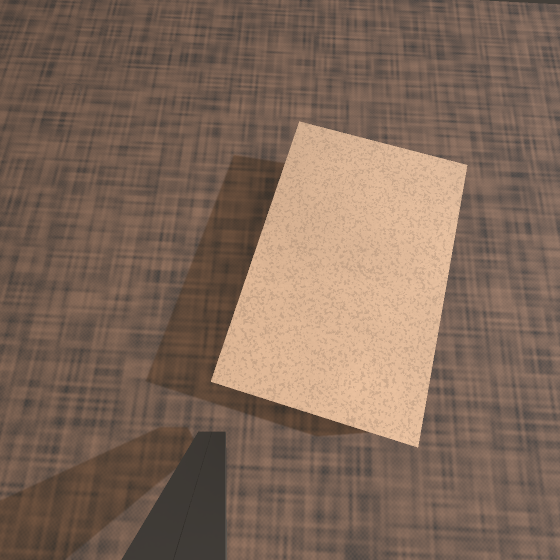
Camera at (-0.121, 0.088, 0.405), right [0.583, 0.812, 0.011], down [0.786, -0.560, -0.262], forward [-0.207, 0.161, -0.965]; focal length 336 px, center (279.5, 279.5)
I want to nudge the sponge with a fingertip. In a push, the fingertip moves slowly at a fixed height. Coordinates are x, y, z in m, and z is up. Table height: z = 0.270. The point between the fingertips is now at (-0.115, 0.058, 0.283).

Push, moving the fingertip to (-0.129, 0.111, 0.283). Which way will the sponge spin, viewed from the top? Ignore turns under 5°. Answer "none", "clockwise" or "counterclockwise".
none
